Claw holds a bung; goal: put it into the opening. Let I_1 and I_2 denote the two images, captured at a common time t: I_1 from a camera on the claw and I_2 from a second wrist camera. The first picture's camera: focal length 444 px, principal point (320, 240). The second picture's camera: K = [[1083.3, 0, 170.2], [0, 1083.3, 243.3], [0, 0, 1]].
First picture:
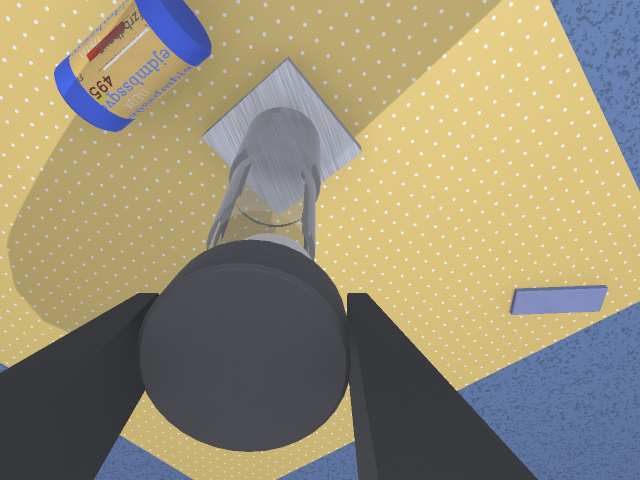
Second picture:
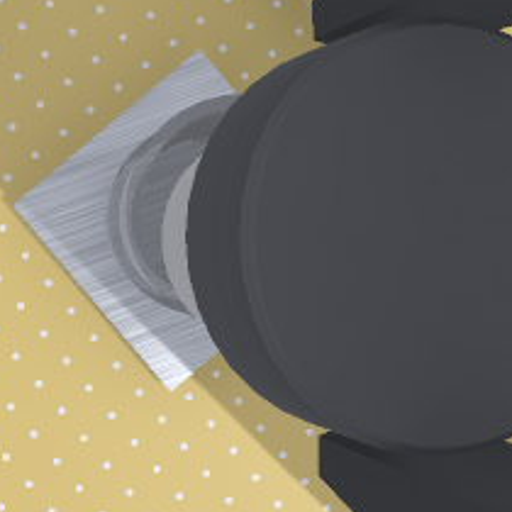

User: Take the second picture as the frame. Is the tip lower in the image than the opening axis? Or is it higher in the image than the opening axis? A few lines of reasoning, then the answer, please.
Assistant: Tip at (258, 238), opening at (243, 211)
Gap along the axis ≈ 13.8 mm
Pushed straight in, it lands at (244, 238)
Its miss has a component of 27.1 px down in the image
Scale that way ≈ 6.92 px/mm
Offset = 27.1 / 6.92 = 3.9 mm
Answer: lower
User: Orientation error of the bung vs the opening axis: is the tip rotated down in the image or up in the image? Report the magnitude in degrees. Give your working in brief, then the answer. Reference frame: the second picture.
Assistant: Tip at (258, 238)
30 mm back along its center line: (369, 237)
If it were straight, that would be at (301, 239)
The difference has a component of 2.5 px up in the image
At about 9.55 px/mm, that's 2.5 / 9.55 = 0.3 mm
Its rear end leans asin(0.3 / 30) = 1° that way, so its tip points down in the image
Answer: down, 1 deg
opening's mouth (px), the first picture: (261, 252)
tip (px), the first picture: (269, 278)
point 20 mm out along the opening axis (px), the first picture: (253, 291)
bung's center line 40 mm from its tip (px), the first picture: (247, 351)
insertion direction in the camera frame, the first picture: [-0.01, -0.51, 0.86]
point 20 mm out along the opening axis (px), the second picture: (264, 207)
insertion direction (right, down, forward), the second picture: [-0.07, -0.01, 1.00]
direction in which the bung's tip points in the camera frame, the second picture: [-0.31, 0.00, 0.95]
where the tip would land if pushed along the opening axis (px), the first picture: (273, 252)
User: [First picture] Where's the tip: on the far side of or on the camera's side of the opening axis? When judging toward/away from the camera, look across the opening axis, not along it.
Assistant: camera's side
